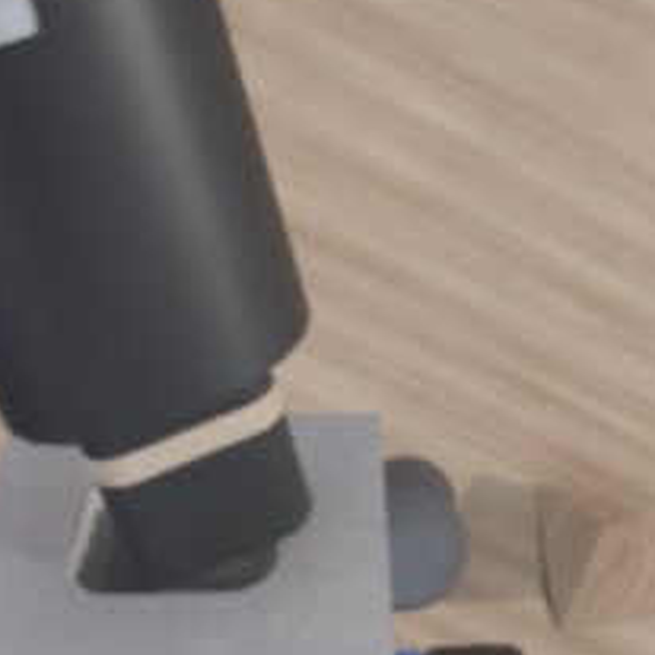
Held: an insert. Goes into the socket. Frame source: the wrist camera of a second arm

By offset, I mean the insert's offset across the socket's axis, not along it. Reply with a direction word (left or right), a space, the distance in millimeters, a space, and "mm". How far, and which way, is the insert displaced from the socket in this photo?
right 1.8 mm
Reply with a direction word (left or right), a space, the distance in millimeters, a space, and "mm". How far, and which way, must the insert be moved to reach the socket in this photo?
left 1.8 mm
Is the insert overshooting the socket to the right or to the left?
right
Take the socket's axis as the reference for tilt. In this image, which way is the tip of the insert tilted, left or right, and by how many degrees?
Right, 12.5 degrees
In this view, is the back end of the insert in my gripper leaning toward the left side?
Yes
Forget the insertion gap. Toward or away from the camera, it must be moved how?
Away from the camera
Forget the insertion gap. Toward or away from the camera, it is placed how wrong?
Too much toward the camera
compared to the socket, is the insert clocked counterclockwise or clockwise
counterclockwise
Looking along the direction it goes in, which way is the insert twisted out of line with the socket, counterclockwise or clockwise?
It's twisted 19.3° counterclockwise out of line.
